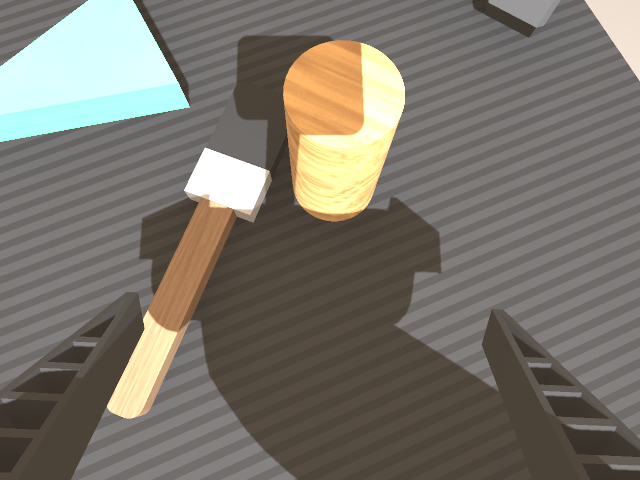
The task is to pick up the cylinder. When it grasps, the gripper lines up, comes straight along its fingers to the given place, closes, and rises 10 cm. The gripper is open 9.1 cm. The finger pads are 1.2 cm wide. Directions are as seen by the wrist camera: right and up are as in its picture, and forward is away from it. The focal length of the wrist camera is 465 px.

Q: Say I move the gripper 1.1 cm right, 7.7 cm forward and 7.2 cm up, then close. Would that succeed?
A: Yes.

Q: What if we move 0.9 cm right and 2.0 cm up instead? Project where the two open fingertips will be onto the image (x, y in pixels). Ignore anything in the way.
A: (176, 234) and (521, 250)
